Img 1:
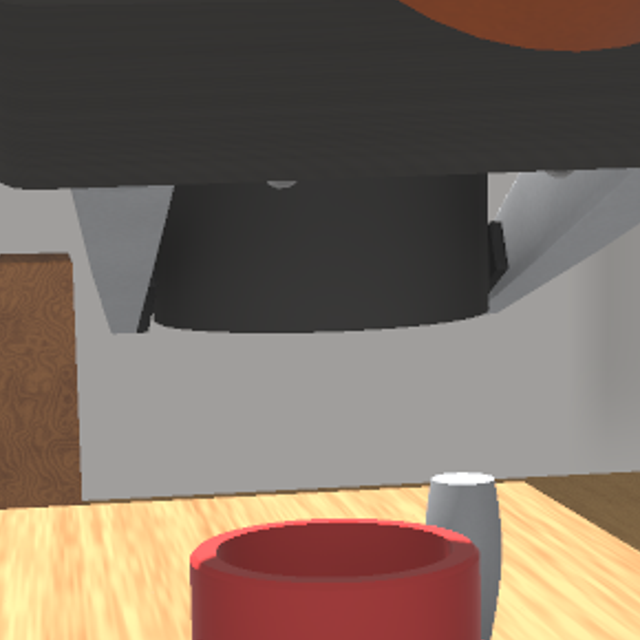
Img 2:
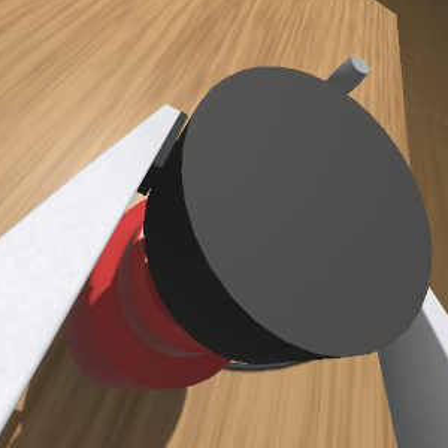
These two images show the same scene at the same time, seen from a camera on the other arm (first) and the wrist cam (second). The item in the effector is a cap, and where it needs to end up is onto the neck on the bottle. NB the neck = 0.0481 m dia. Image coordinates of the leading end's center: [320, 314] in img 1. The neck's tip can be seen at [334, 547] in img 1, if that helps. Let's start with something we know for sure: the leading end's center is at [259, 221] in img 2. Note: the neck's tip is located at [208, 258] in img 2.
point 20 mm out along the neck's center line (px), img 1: [332, 428]
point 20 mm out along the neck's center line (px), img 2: [234, 240]
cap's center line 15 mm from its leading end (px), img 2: [290, 199]
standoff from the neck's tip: 38.9 mm
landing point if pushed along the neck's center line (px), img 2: [201, 261]
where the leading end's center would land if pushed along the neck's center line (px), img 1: [325, 550]
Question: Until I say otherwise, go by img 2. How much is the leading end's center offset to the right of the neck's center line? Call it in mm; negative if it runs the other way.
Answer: -2.2
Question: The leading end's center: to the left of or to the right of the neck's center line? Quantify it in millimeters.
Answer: left, 2.2 mm
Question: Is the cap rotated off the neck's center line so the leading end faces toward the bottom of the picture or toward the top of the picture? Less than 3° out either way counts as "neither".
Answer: neither
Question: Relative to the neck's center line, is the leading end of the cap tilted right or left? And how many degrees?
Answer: right, 1°
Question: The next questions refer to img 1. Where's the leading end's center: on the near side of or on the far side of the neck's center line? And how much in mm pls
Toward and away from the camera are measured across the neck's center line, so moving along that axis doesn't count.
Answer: near side, 2.0 mm
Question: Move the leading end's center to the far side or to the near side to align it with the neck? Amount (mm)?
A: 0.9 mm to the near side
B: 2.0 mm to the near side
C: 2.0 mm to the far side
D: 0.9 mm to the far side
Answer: C
